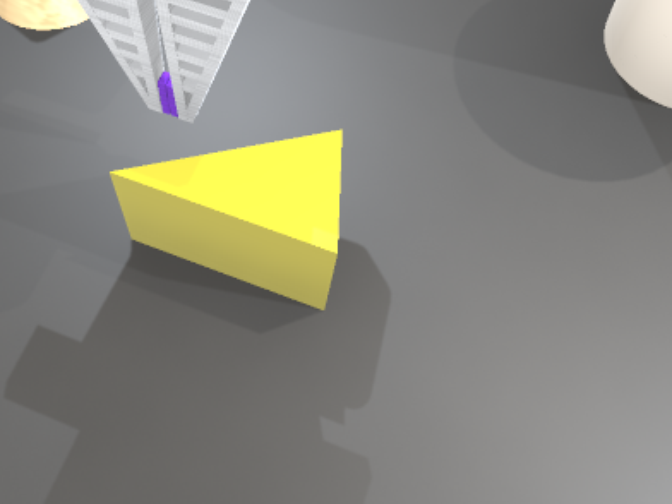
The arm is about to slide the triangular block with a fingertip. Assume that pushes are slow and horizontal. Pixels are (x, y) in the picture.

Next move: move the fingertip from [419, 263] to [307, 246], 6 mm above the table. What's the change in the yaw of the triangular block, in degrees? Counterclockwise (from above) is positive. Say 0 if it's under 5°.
0
